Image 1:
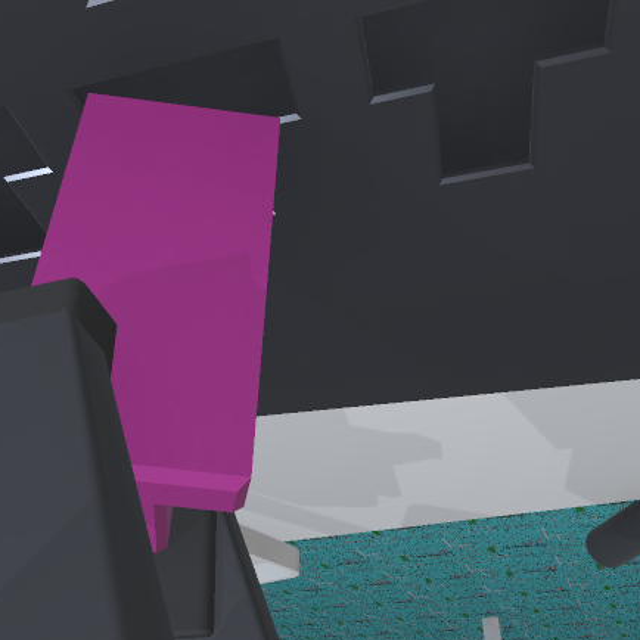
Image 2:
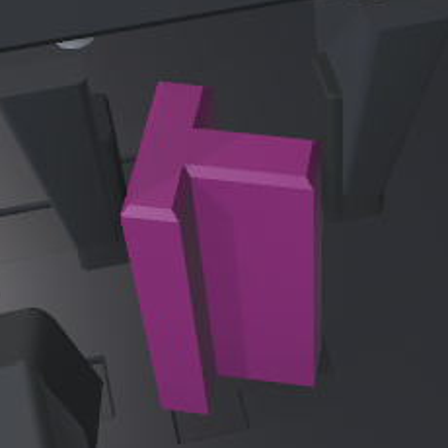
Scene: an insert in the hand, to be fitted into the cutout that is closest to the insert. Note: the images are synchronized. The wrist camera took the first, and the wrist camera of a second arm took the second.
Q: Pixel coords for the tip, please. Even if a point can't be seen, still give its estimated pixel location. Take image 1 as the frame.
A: [184, 172]

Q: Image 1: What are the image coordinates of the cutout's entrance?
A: [205, 151]

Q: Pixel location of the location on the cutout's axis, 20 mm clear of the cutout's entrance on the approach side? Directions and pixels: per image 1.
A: [194, 251]

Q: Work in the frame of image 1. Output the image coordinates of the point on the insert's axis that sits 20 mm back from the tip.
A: [166, 275]

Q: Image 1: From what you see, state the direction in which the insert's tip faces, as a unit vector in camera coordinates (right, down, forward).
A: [0.08, -0.86, 0.50]

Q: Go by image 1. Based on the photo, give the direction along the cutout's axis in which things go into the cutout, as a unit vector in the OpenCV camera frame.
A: [0.05, -0.86, 0.51]

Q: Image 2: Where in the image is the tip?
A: [247, 360]

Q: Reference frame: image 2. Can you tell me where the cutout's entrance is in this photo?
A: [244, 357]

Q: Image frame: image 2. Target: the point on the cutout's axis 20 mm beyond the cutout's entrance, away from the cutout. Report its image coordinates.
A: [238, 291]

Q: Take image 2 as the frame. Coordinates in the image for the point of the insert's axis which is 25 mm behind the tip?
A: [239, 277]

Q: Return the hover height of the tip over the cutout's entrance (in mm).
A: 3.6

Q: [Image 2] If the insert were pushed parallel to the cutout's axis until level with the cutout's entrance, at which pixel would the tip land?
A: [248, 371]

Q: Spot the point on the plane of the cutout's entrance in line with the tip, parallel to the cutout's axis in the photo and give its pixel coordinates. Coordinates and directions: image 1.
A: [186, 155]

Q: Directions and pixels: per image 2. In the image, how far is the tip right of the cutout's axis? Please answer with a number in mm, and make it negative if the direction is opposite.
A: 0.5

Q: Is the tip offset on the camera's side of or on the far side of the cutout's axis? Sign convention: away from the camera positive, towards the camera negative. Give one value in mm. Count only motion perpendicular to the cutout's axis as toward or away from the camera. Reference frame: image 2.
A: -3.1

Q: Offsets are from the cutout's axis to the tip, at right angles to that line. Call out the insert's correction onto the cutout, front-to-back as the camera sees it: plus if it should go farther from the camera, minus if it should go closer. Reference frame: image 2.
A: +3.1 mm

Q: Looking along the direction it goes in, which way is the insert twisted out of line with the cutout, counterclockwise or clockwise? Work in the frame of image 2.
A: It's twisted 22° clockwise out of line.

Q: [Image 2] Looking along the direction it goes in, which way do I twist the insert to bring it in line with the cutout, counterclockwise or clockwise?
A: Twist it 22° counterclockwise.

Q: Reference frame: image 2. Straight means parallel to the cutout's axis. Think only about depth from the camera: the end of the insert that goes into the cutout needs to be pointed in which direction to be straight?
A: Toward the camera

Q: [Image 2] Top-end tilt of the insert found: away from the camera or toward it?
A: The top end is tilted 2° toward the camera.
